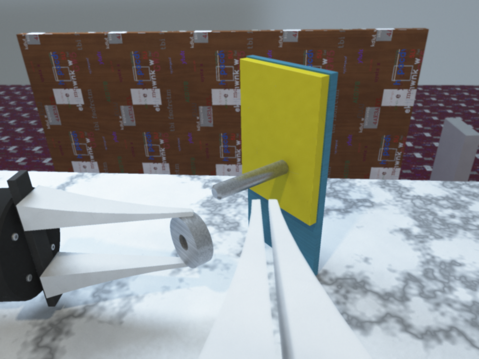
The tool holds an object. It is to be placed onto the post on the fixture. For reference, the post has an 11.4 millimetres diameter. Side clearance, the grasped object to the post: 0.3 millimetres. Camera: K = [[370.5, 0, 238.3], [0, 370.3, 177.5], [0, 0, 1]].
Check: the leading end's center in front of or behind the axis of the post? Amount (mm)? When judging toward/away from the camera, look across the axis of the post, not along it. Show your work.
Leading end at (198, 236), post at (214, 193)
Gap along the axis ≈ 11.6 mm
Pushed straight on, it lands at (211, 230)
Its miss has a component of 16.2 px away from the viewer
Scale that way ≈ 0.62 px/mm
Offset = 16.2 / 0.62 = 26.1 mm
Answer: 26.1 mm behind
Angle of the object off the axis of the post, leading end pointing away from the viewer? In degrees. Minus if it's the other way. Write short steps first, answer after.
If it were straight, the object would be seen about 68° from end-on
It's seen about 66° from end-on
Its rear end leans 68 - 66 = 2° toward the viewer, so its leading end points away from the viewer
Answer: 2
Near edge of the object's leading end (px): (209, 232)
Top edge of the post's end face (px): (212, 188)
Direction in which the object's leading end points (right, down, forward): [0.79, -0.28, 0.55]
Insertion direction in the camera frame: [0.80, -0.30, 0.52]
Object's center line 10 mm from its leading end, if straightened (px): (186, 241)
